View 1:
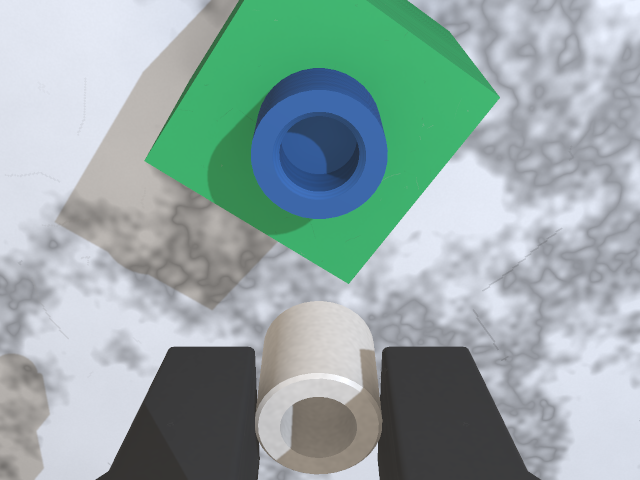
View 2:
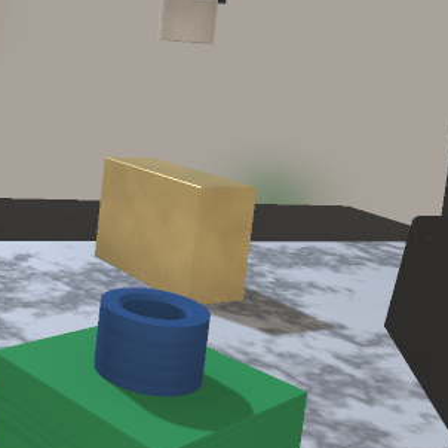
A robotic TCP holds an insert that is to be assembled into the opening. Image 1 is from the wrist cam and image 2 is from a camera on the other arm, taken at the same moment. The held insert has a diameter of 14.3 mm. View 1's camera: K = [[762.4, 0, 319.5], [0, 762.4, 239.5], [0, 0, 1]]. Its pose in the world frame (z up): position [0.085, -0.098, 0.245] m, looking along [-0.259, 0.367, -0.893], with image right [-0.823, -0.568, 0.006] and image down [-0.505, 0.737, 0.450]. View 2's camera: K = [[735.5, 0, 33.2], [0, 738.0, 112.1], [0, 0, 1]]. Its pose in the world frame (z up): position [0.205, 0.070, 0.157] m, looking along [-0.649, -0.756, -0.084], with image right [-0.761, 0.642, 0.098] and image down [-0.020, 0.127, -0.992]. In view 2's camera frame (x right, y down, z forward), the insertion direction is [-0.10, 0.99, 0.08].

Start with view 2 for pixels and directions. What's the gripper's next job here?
It's lined up and straight, so push it straight in.
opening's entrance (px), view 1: x=319, y=157
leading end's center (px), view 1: x=318, y=348
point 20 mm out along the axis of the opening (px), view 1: x=319, y=194
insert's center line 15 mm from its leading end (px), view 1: x=318, y=424
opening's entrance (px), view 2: x=154, y=305
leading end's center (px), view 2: x=185, y=41
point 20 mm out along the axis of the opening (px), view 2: x=163, y=232
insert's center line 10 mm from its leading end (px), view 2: x=189, y=2
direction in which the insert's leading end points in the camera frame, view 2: [-0.08, 0.99, 0.09]
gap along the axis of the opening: 70.6 mm
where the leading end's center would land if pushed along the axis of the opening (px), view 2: x=154, y=306
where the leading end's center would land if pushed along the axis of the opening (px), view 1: x=317, y=157
